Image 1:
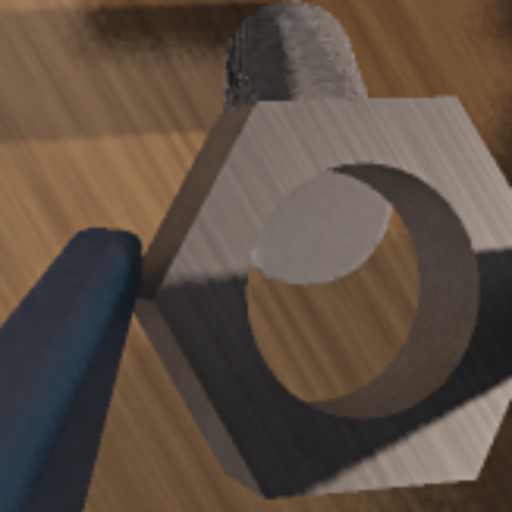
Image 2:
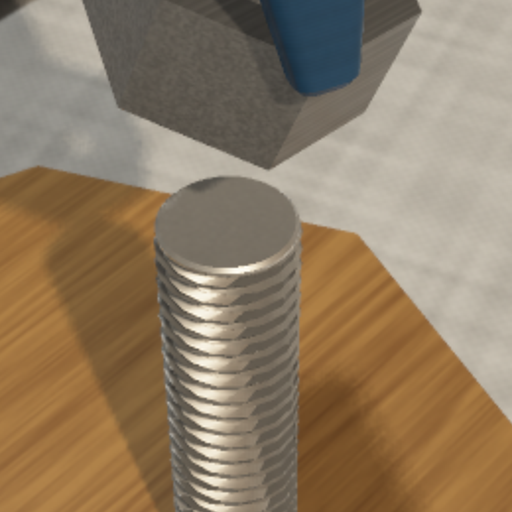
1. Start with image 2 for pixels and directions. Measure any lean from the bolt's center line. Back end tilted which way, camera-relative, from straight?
Toward the camera.
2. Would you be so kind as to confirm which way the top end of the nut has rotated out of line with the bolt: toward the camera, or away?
Toward
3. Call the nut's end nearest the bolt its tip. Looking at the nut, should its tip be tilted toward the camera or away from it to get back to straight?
toward
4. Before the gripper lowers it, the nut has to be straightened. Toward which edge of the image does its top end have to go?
Left
